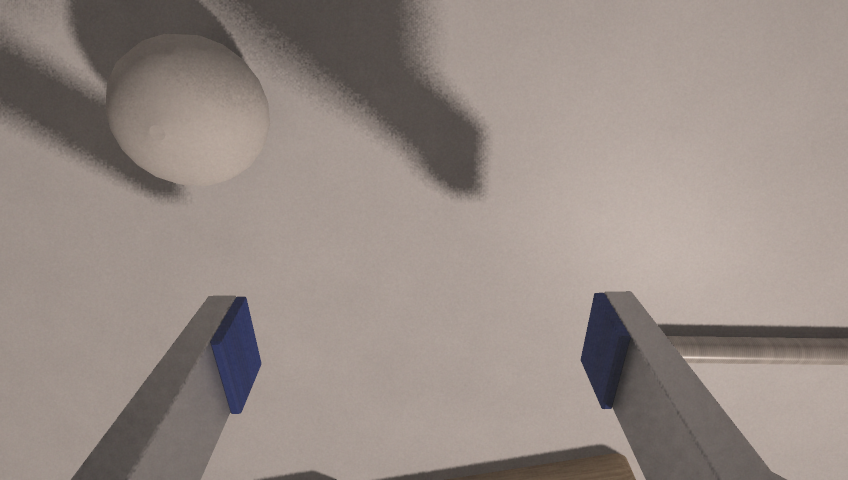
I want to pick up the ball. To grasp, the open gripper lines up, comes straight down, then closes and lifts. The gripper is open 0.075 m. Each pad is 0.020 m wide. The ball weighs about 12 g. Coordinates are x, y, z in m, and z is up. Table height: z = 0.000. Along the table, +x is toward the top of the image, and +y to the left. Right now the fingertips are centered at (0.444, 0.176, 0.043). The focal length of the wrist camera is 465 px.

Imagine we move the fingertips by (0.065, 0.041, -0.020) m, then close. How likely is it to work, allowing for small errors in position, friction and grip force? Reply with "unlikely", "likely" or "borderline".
unlikely

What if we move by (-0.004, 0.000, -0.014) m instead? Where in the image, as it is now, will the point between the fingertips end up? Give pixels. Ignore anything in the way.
(420, 304)
